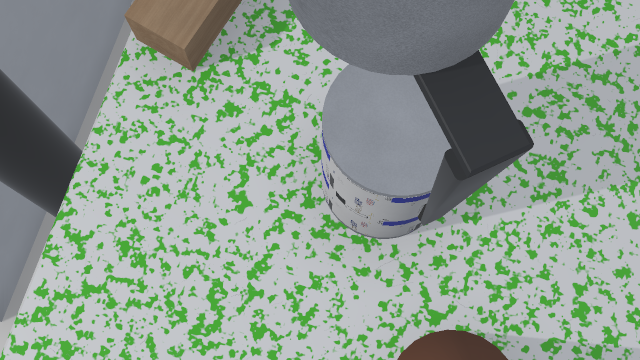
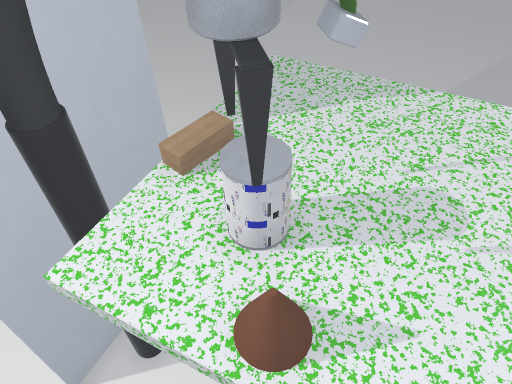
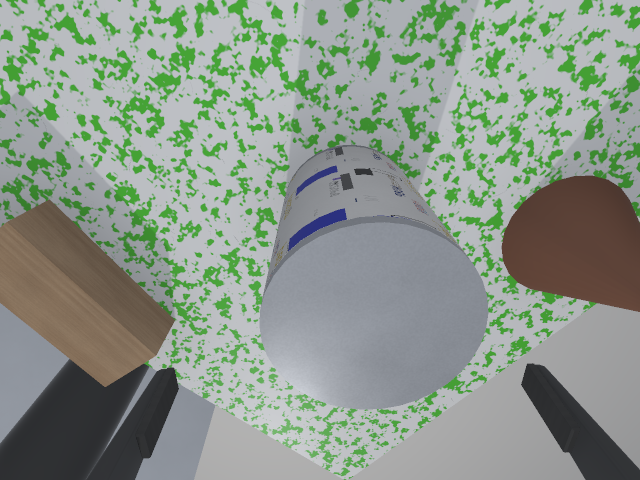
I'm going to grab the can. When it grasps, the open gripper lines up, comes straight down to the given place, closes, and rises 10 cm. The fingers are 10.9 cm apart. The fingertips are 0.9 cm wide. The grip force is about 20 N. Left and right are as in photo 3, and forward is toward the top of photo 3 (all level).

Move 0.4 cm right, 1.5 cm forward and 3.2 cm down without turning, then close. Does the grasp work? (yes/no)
yes

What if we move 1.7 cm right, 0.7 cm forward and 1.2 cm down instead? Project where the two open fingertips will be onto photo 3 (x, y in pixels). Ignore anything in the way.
[236, 335] and [560, 331]

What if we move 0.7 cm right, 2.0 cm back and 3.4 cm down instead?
[227, 352] and [490, 349]
